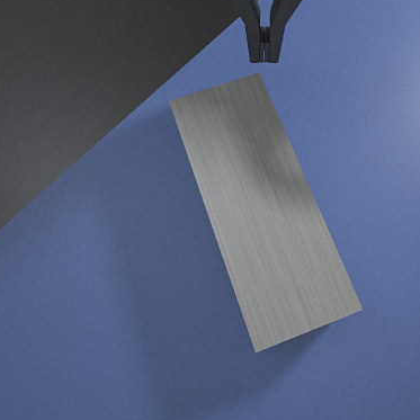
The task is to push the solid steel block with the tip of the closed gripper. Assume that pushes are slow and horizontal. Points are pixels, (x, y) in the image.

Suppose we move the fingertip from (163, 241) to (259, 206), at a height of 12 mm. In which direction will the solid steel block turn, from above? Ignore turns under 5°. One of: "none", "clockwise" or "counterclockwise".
none
